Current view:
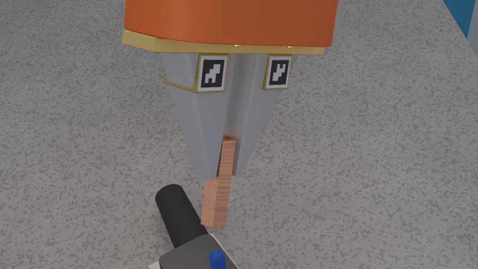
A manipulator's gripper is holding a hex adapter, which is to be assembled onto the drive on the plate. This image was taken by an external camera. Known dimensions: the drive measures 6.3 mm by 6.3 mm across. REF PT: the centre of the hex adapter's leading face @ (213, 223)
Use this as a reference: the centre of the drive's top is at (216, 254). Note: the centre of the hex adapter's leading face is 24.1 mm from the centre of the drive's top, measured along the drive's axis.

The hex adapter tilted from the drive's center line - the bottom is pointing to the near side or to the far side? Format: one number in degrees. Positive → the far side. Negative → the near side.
-26
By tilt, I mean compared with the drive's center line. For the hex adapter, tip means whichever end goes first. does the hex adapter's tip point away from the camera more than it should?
no
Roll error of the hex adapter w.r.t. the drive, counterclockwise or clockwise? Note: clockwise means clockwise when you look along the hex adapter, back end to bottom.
clockwise
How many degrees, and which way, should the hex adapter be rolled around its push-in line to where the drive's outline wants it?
4° counterclockwise.
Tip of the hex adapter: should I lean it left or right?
Right.
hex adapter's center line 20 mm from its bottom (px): (217, 184)
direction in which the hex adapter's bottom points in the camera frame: [-0.12, 0.96, 0.23]
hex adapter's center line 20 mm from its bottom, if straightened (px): (210, 195)
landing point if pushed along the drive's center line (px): (216, 254)
